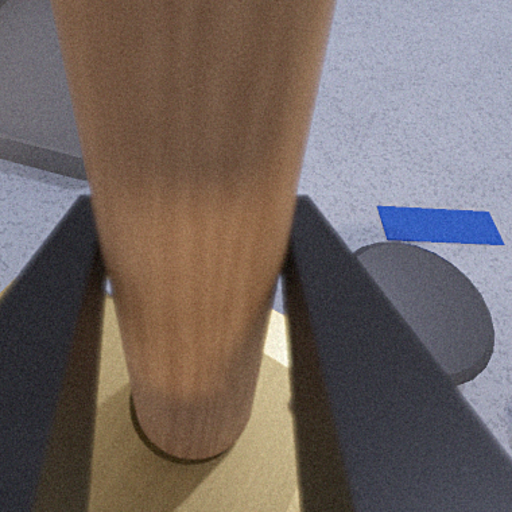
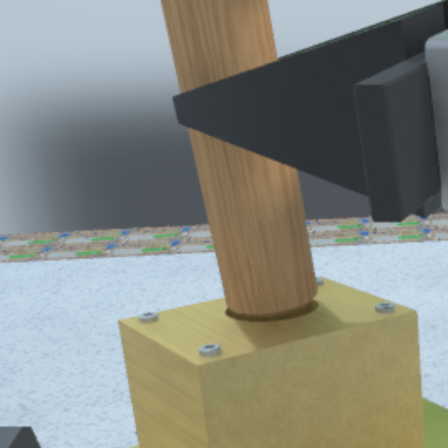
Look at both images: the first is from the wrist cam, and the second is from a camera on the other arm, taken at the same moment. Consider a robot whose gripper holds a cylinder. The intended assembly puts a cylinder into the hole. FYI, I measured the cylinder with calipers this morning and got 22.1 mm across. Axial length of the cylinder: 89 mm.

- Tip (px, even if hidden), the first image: (193, 399)
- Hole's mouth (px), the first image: (188, 401)
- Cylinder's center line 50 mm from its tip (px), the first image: (193, 238)
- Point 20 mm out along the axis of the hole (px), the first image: (199, 357)
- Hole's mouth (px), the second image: (272, 308)
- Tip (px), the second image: (273, 302)
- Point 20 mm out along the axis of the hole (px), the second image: (263, 226)
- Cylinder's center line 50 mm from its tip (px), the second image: (232, 91)
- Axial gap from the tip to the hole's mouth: 1.2 mm
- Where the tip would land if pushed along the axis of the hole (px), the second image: (274, 306)
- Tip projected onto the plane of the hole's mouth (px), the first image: (193, 401)

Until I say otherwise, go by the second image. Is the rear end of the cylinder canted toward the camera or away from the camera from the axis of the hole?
Toward

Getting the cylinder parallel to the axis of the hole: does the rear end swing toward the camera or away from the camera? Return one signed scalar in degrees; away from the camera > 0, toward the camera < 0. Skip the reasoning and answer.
+4

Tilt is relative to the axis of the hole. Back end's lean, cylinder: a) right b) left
b

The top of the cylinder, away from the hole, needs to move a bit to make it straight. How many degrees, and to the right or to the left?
5° to the right

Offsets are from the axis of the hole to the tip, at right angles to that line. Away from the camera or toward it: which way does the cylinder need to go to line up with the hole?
toward

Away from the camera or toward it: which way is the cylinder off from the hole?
away

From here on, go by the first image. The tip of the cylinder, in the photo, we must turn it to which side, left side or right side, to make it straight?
left
